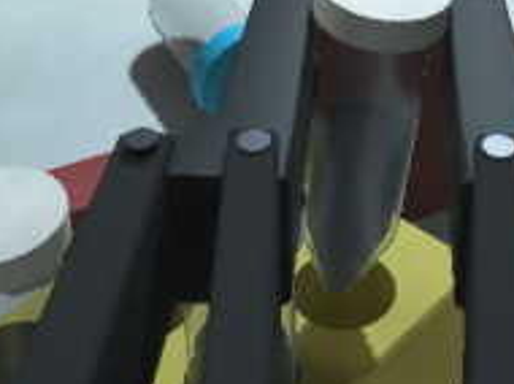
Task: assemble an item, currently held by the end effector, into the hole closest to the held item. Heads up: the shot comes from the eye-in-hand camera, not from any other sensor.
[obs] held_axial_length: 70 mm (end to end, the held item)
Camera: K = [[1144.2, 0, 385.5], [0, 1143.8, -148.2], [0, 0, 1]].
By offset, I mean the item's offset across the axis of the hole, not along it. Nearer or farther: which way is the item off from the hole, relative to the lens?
Nearer
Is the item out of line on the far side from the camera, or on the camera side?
On the camera side, 1.5 mm.
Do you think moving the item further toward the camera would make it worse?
Yes
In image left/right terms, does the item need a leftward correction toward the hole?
No
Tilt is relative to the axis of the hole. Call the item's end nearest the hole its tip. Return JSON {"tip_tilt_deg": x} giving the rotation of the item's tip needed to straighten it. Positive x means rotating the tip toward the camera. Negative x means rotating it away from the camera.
{"tip_tilt_deg": 3}
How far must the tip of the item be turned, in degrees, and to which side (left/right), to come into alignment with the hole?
6 degrees, right
